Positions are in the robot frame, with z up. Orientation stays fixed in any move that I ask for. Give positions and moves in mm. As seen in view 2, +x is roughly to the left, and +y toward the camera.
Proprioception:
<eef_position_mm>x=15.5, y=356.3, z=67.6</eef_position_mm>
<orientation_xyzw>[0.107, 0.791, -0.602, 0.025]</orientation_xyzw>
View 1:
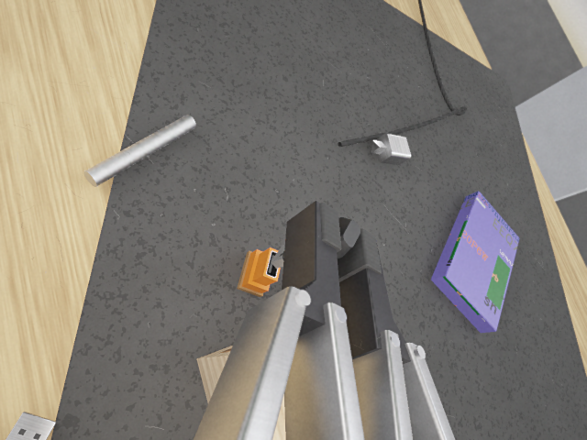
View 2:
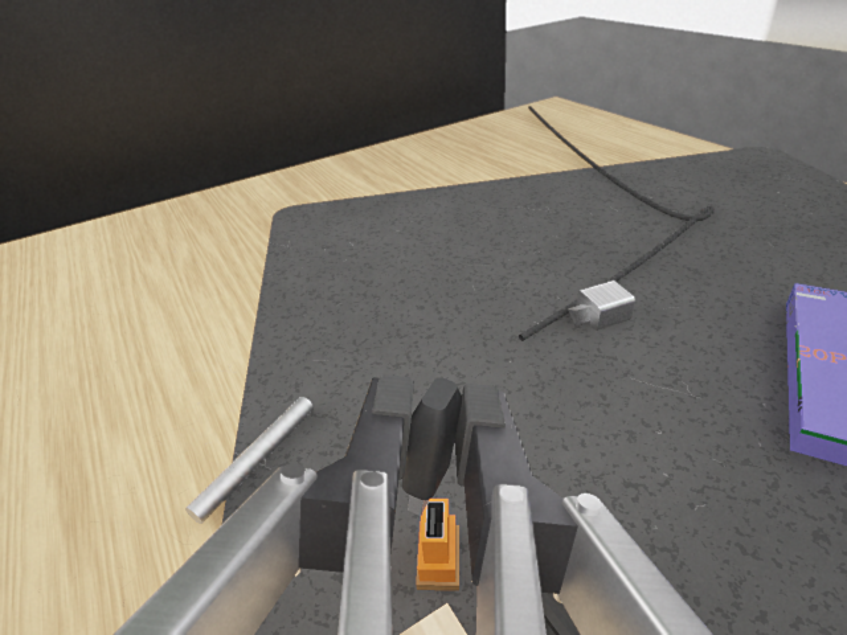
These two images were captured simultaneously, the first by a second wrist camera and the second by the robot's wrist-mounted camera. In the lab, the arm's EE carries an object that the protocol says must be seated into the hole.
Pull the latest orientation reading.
[0.107, 0.791, -0.602, 0.025]
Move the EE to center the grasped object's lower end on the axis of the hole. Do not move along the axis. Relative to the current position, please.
x=-3.4, y=0.0, z=0.0
